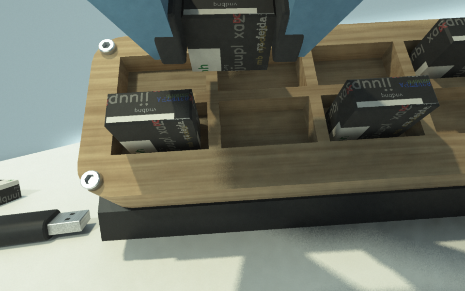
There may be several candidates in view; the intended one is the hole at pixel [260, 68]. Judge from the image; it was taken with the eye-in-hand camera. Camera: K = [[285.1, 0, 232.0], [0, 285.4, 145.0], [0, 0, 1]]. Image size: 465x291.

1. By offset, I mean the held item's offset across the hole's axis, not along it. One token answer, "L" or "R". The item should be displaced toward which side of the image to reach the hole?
R
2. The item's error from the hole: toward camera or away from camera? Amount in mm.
Toward camera, 2 mm.
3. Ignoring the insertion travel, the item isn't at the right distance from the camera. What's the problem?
It's too close to the camera.
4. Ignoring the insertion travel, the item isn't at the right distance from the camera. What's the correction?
Move it farther from the camera.
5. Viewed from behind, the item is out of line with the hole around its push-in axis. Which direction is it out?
Clockwise
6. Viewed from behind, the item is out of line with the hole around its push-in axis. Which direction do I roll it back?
Counterclockwise
